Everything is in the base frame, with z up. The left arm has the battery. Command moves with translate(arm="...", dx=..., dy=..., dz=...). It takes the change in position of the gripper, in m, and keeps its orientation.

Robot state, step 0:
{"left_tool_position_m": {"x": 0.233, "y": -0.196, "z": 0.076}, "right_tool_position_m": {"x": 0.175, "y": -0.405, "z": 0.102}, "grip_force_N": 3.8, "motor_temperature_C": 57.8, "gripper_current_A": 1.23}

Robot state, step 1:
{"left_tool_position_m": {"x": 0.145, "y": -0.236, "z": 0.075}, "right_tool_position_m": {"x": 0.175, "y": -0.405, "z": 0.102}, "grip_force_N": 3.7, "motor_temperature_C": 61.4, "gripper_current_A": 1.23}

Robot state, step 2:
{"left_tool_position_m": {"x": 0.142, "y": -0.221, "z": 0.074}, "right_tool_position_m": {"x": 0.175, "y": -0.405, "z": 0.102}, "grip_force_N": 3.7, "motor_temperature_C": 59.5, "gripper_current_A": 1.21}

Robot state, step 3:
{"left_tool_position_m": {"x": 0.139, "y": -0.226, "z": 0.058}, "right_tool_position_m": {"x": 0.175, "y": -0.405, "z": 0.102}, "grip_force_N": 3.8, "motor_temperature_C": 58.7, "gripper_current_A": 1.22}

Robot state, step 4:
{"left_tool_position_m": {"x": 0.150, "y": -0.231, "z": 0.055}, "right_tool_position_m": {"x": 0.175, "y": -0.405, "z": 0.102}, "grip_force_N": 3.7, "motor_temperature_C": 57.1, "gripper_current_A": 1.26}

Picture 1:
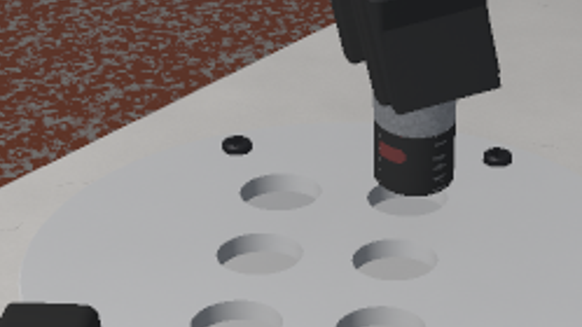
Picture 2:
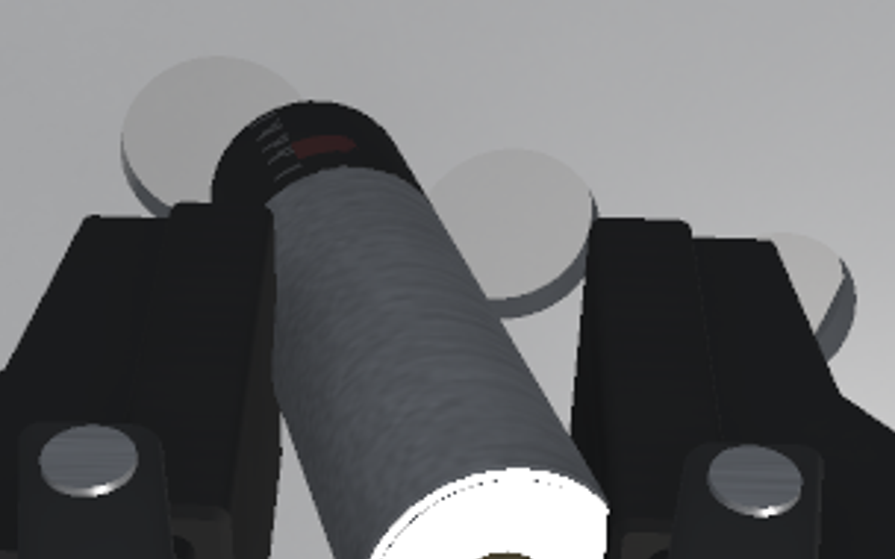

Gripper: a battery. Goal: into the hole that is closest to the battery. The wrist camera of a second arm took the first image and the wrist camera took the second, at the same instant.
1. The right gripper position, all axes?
{"x": 0.175, "y": -0.405, "z": 0.102}

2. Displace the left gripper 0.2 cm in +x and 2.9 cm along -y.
translate(arm="left", dx=0.002, dy=-0.029, dz=0.000)

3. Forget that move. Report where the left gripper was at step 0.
{"x": 0.233, "y": -0.196, "z": 0.076}

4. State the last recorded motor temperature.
57.1 C
